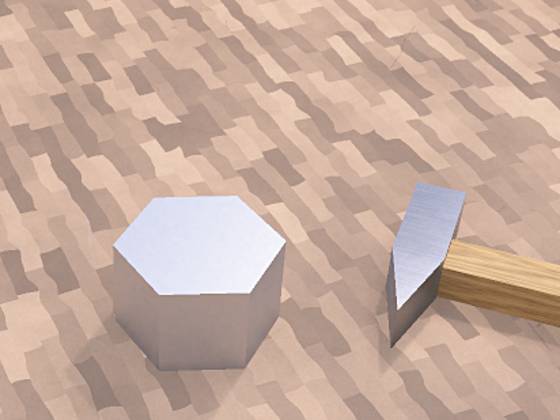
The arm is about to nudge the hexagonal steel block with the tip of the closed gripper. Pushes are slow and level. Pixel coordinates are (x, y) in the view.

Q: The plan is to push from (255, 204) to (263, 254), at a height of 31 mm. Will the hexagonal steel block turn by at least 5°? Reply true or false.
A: true
